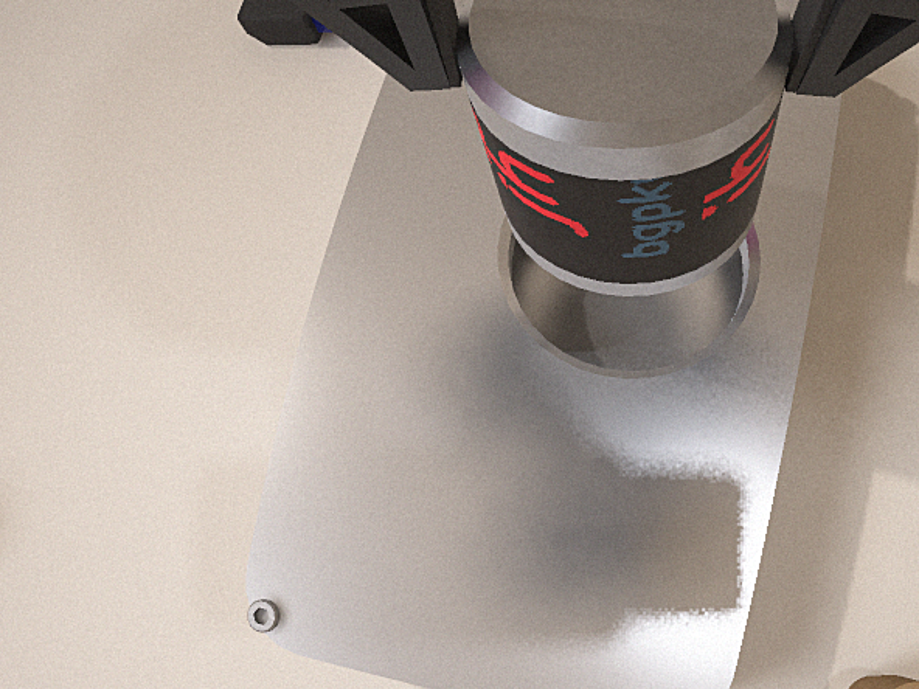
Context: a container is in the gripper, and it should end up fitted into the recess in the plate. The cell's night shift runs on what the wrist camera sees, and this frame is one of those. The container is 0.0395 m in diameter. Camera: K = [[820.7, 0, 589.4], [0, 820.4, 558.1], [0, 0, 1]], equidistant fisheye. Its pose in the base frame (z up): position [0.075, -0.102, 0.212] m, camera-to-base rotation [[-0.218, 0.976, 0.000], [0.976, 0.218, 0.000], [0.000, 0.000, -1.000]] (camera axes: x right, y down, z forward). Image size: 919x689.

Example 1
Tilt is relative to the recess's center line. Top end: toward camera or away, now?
away
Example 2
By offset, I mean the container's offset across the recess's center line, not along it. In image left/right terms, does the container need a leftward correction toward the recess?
No
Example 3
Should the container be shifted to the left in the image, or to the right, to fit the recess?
It should be shifted to the right.
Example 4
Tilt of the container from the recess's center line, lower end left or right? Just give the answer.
right
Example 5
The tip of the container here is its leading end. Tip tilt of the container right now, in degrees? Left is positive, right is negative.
-5°
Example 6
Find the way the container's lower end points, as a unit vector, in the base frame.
[0.11, 0.09, -0.99]
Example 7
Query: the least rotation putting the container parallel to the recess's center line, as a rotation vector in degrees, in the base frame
[-5, 6, 0]
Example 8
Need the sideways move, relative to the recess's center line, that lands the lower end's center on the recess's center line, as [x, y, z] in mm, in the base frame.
[1.5, 1.2, 0.0]
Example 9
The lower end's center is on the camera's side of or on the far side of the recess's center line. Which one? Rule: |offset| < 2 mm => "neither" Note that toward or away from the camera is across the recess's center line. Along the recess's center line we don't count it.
neither
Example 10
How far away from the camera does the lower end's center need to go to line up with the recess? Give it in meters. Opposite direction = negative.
-0.0016
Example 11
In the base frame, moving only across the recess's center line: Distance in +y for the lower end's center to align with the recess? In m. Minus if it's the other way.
0.0012
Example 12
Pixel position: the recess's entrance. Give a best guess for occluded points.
[629, 251]
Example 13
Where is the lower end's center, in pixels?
[630, 191]
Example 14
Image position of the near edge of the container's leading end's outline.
[617, 289]
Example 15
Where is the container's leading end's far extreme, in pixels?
[642, 106]
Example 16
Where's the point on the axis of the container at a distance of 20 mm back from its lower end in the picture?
[627, 114]
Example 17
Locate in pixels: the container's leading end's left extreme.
[519, 184]
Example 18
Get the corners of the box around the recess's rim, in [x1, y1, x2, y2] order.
[508, 147, 750, 367]
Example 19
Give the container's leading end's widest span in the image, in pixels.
225 px
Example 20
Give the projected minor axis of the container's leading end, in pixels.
183 px
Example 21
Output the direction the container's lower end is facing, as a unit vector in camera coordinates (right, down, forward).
[0.06, 0.12, 0.99]
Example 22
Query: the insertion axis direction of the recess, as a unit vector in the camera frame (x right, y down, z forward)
[0.00, 0.00, 1.00]
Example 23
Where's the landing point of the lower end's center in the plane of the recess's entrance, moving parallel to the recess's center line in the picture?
[624, 243]
